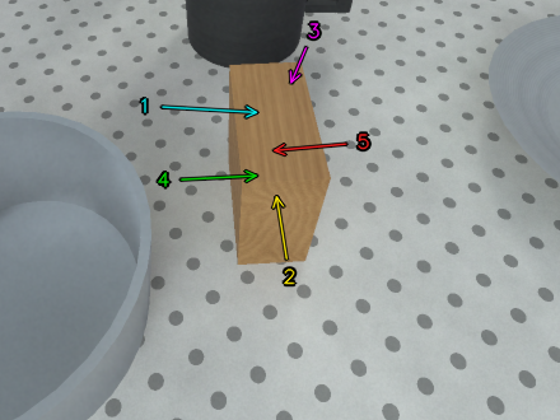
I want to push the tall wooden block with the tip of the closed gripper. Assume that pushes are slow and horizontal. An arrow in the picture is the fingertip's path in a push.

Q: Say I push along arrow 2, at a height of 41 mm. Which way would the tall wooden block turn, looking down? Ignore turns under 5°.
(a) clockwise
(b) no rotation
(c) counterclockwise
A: b
